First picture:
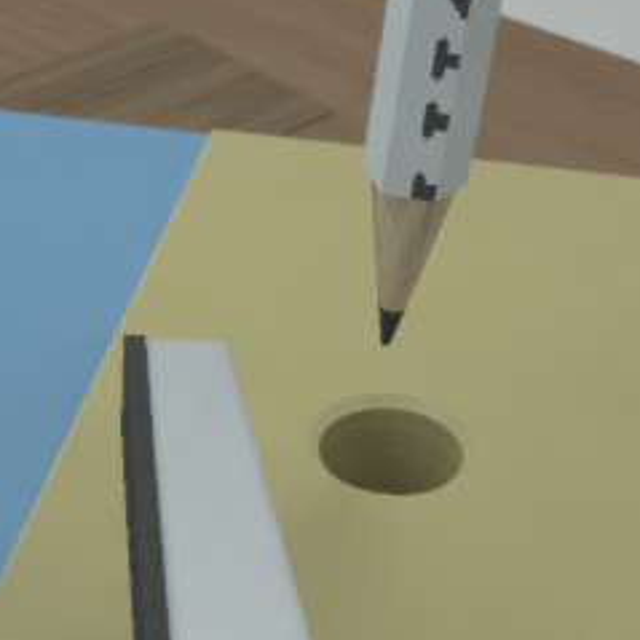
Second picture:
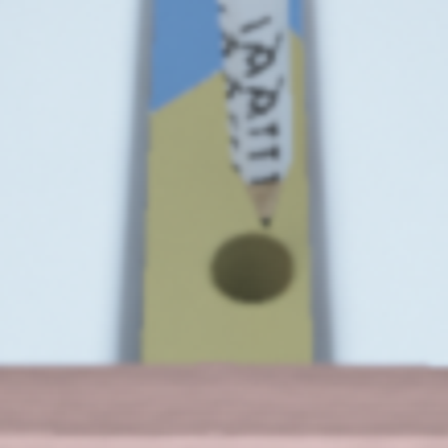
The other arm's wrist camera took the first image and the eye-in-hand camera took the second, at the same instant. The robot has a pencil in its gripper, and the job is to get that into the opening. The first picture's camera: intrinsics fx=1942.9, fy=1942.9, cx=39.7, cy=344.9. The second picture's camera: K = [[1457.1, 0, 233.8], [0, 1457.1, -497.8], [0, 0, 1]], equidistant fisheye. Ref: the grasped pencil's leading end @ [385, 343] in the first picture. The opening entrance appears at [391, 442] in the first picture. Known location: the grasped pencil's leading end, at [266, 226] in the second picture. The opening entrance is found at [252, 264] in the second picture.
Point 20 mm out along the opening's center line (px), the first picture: [410, 223]
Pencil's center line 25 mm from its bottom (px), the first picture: [437, 42]
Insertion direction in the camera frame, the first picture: [0.03, 0.82, 0.57]
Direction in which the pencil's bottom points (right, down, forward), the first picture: [-0.03, 0.80, 0.60]
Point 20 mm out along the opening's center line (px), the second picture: [252, 191]
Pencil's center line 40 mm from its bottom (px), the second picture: [254, 29]
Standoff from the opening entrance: 10 mm
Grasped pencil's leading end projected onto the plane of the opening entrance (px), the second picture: [265, 263]
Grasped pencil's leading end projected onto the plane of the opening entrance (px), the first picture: [376, 452]
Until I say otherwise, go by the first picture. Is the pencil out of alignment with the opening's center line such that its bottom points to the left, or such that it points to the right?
Left
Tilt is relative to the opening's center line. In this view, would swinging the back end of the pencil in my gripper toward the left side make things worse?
No
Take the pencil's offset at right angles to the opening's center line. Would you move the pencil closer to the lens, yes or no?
No
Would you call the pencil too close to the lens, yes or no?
Yes
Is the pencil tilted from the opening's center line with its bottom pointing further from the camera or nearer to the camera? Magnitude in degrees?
Further, 1°
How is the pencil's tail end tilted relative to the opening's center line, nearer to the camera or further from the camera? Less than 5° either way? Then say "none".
none
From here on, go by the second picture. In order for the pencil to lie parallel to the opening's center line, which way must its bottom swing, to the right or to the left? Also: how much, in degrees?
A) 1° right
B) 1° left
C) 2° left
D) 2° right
C
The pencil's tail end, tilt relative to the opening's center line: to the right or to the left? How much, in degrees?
Left, 2°
